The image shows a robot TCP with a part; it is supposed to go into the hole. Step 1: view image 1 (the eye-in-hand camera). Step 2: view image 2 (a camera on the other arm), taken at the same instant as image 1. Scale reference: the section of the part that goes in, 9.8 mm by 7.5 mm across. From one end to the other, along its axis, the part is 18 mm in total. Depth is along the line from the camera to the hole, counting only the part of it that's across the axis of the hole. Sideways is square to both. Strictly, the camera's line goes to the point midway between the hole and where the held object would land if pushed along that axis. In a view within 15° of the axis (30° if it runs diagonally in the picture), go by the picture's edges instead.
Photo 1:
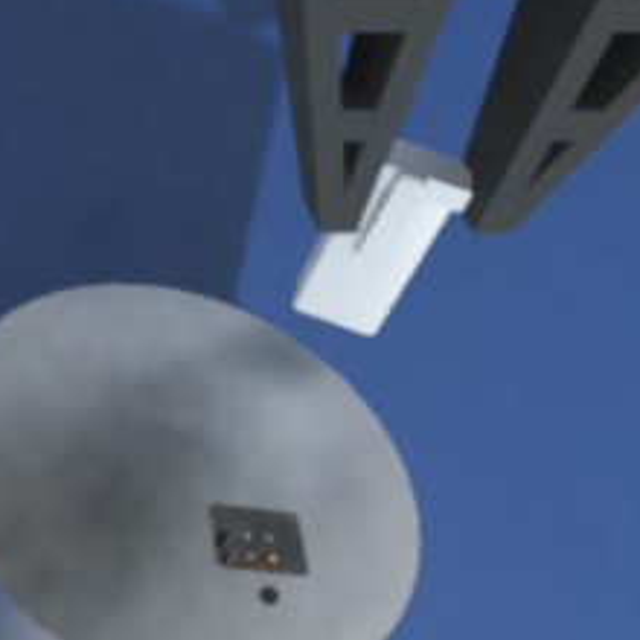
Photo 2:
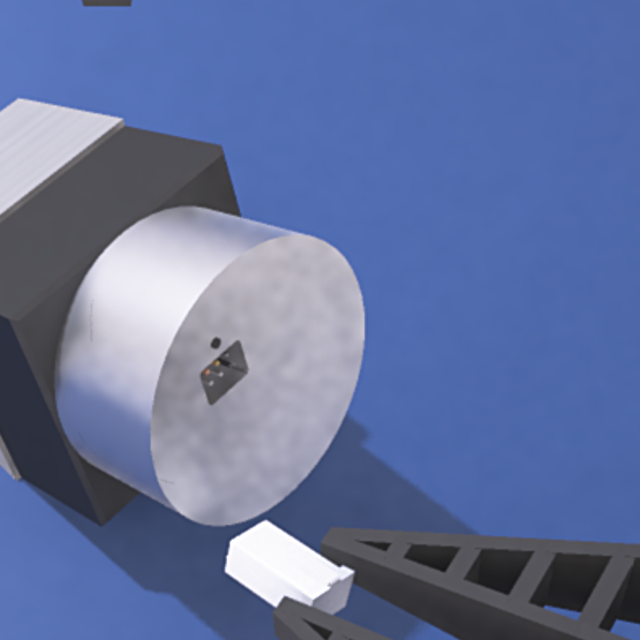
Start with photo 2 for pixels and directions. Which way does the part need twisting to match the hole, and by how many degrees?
Counterclockwise, 21°

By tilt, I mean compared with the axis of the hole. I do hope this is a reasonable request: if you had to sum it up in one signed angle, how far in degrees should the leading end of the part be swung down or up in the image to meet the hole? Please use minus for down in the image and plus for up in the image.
-5°

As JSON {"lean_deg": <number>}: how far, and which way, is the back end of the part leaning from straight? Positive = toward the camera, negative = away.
{"lean_deg": -9}

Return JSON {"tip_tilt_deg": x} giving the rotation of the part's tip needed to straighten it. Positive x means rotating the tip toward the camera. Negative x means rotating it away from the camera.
{"tip_tilt_deg": -9}

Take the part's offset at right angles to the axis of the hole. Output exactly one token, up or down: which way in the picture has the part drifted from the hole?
down

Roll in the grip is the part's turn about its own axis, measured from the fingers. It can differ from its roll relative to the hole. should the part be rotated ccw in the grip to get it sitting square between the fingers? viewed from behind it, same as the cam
yes

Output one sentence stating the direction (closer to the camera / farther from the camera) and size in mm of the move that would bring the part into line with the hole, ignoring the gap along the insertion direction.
Move it 20 mm closer to the camera.

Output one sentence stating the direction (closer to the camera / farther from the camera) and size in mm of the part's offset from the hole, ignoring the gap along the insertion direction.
The part is 20 mm farther from the camera.
